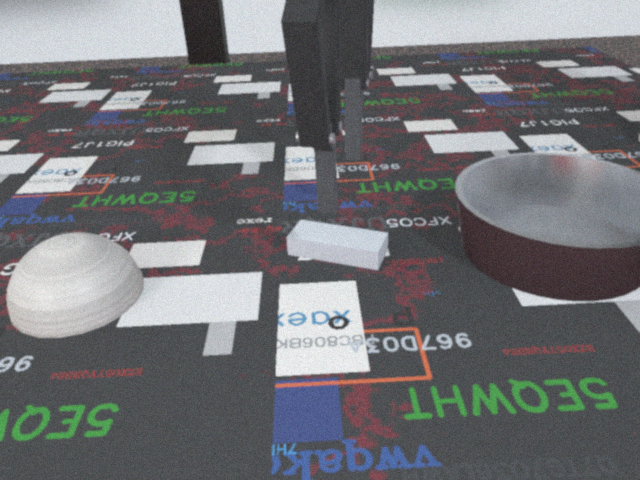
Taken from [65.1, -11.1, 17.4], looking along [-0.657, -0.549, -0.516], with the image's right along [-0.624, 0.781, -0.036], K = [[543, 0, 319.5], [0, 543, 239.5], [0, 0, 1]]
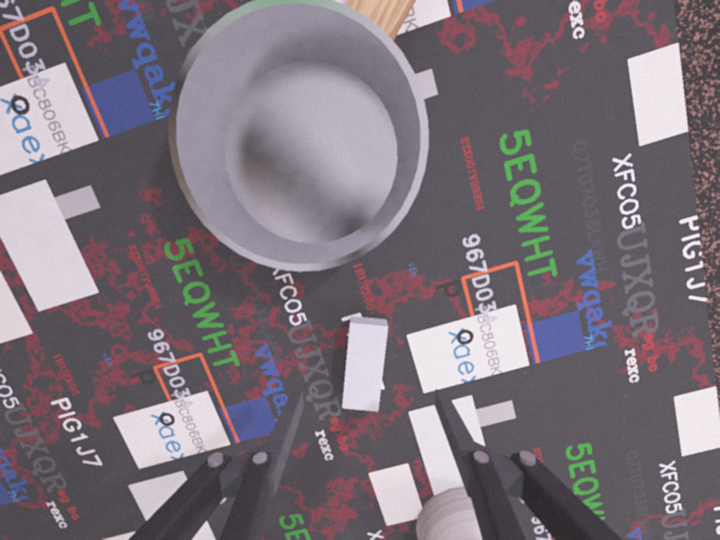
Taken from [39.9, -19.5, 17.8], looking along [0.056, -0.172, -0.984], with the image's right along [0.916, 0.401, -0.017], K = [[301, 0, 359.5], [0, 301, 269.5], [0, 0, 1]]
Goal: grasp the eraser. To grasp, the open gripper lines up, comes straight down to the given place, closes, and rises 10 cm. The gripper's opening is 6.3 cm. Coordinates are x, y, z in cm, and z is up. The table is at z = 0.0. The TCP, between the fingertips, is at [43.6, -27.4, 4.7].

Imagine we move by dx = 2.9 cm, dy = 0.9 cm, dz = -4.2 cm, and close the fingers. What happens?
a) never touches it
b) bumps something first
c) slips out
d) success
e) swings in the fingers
b

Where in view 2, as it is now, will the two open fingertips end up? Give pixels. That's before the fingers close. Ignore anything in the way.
[365, 363] and [467, 362]
